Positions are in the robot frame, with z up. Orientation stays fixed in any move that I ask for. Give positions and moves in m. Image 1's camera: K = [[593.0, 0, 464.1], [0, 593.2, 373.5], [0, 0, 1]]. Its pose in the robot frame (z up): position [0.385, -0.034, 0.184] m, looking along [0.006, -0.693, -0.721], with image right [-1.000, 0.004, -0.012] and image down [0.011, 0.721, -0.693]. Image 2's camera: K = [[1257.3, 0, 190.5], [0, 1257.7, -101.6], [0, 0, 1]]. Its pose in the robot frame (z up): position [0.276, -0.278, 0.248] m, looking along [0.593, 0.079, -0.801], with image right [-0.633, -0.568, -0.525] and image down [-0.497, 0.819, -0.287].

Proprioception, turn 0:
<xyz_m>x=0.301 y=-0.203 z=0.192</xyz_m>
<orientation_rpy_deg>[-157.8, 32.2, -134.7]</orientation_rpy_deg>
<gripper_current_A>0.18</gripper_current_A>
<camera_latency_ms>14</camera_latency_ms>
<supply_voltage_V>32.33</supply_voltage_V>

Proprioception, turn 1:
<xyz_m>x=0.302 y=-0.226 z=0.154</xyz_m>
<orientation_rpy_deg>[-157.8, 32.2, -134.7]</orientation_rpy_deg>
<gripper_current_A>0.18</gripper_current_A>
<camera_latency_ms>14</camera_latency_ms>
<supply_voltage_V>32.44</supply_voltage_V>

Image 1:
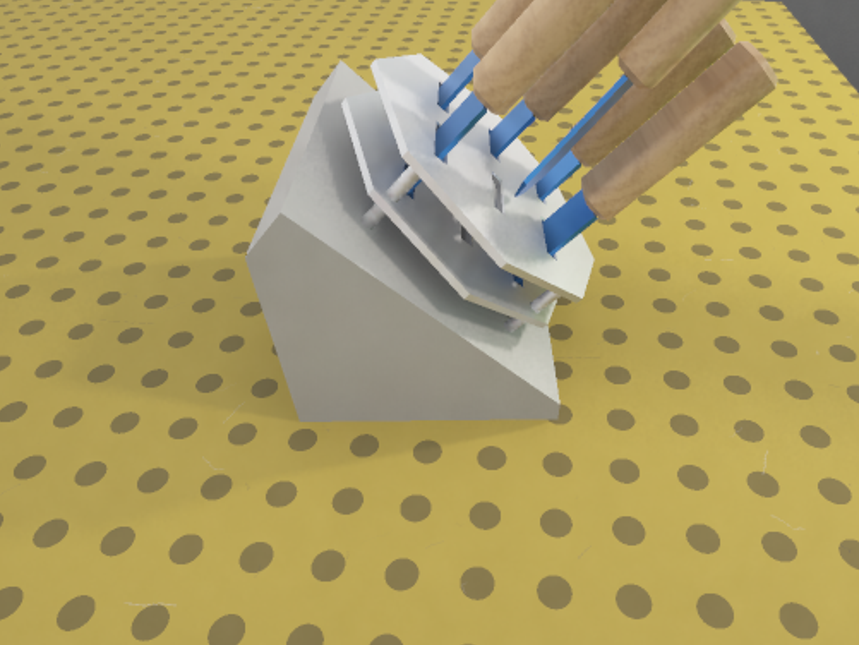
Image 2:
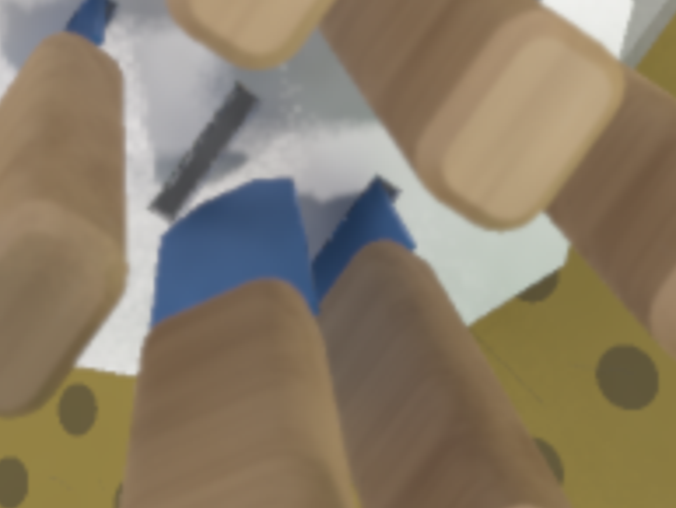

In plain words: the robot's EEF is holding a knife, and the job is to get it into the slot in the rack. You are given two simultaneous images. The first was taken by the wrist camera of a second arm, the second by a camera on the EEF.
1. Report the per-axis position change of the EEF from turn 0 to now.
x=0.001 y=-0.023 z=-0.038
